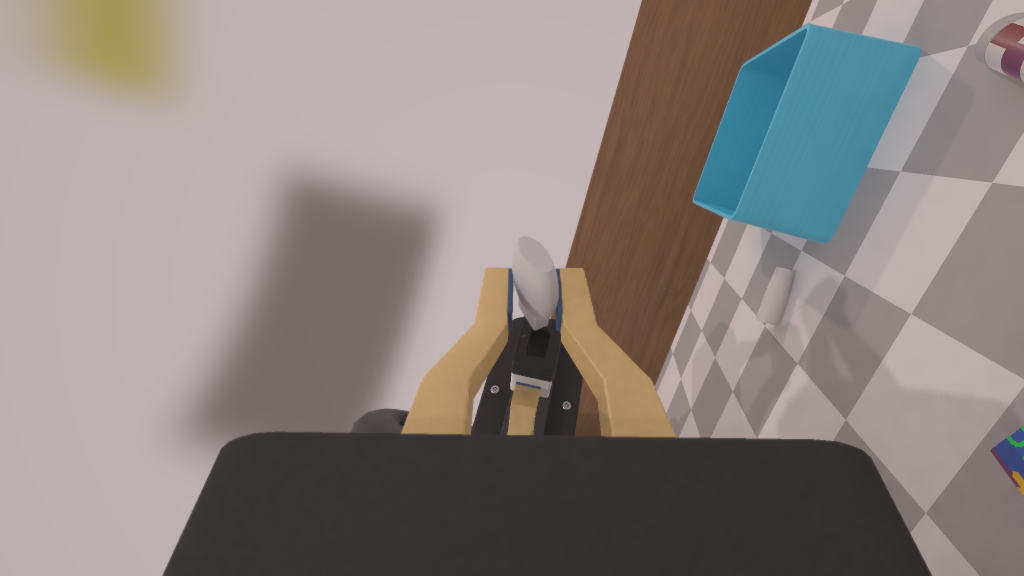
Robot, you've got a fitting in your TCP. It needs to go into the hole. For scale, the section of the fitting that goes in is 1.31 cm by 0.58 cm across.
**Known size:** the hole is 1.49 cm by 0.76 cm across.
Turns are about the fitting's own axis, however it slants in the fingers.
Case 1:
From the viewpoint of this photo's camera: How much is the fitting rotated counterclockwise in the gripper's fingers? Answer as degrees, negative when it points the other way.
27
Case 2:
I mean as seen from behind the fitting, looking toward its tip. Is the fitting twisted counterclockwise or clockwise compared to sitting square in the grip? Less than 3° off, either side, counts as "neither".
counterclockwise
